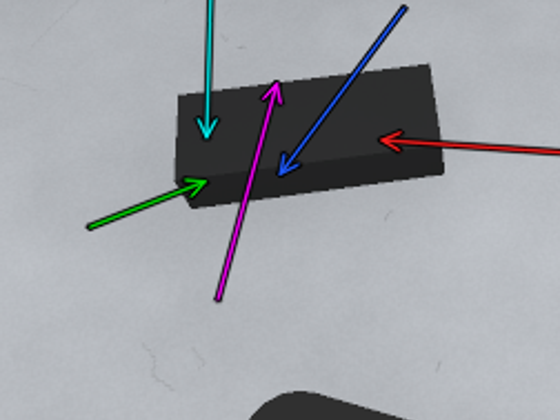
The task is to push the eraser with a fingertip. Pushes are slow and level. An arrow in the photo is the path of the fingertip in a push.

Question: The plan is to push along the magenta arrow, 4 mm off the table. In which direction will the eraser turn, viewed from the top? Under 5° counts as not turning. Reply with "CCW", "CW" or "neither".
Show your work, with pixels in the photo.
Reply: The push goes from [218, 299] to [276, 84].
In the photo, it goes mostly up.
The center of mass is at [312, 135]. Projected to the push's height, it's at [314, 139].
The push's line passes left of the center of mass.
Pushing up, left of the center of mass, turns it clockwise.
Answer: CW
